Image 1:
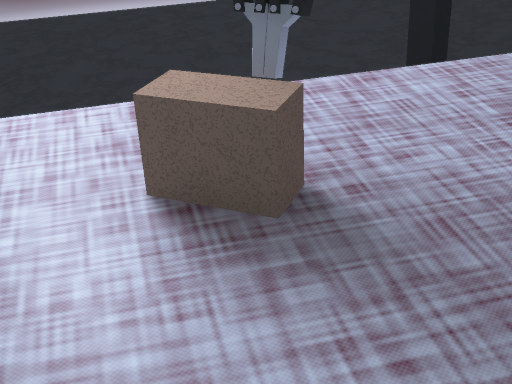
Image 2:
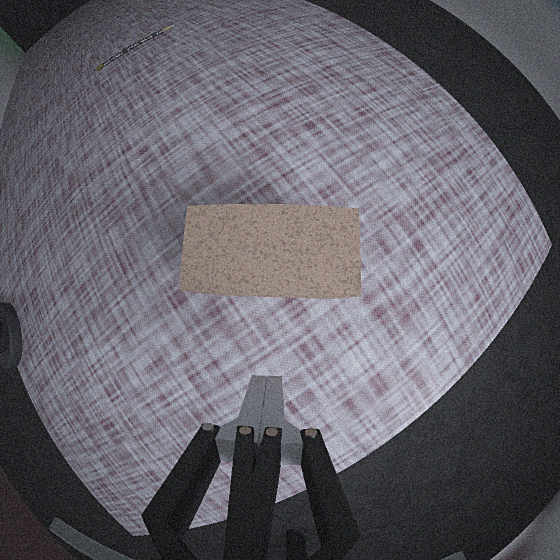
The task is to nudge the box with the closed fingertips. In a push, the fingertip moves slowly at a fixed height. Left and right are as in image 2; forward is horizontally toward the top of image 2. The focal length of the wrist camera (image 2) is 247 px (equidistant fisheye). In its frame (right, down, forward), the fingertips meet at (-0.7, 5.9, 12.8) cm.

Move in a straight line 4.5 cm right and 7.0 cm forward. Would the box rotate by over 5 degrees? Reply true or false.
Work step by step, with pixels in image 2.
The push goes from (267, 386) to (348, 260).
In image 2, it goes mostly up.
The center of mass is at (273, 259). Projected to the push's height, it's at (271, 254).
The push's line passes right of the center of mass.
Pushing up, right of the center of mass, turns it counterclockwise.
Answer: true

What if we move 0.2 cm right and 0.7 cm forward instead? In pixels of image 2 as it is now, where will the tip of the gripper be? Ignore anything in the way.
(270, 374)

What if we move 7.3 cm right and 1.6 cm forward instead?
(393, 354)

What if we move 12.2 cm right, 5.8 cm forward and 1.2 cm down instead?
(447, 283)

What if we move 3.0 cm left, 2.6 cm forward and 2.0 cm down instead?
(222, 336)

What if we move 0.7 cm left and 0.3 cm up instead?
(254, 388)

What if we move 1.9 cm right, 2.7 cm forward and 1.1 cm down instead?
(300, 337)
